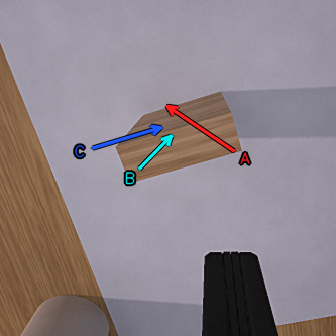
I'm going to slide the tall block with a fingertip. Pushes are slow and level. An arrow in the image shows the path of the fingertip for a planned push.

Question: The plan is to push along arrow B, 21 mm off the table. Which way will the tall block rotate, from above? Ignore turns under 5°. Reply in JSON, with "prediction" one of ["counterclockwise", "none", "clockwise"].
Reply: {"prediction": "clockwise"}
